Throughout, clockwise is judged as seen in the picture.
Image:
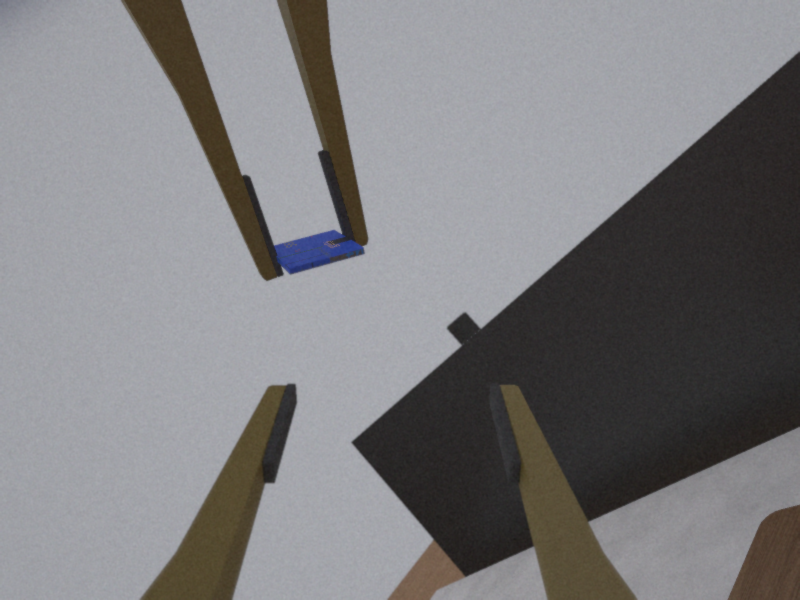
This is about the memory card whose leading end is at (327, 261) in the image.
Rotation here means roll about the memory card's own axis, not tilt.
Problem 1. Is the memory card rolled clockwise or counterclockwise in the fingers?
Clockwise
